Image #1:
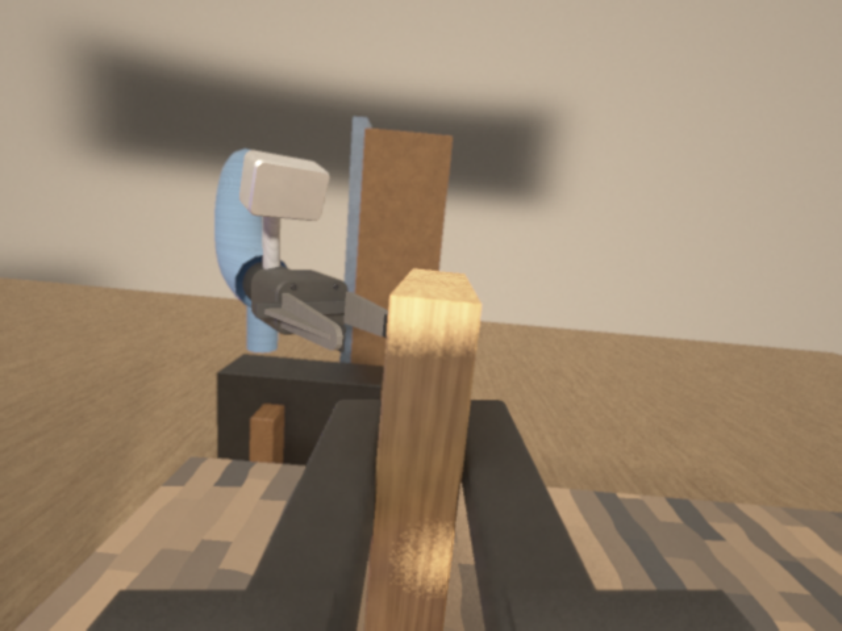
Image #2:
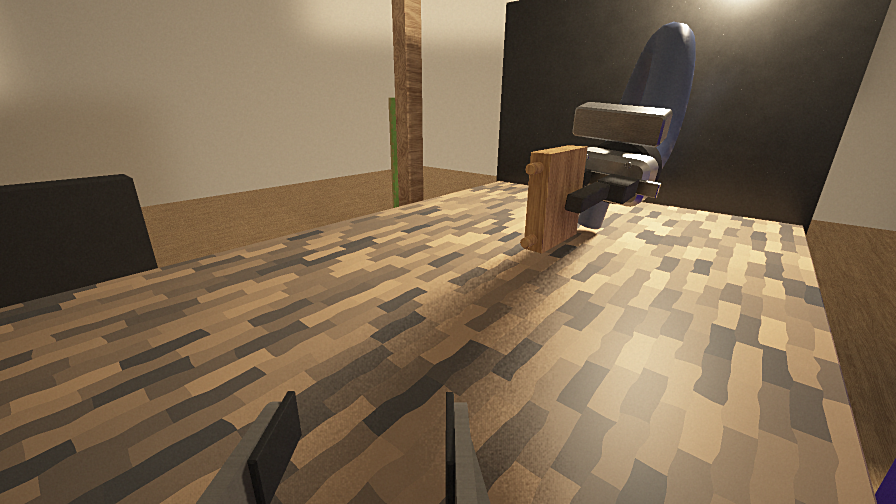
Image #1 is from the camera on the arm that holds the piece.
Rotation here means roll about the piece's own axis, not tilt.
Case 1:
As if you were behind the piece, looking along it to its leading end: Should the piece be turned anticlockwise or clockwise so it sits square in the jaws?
anticlockwise
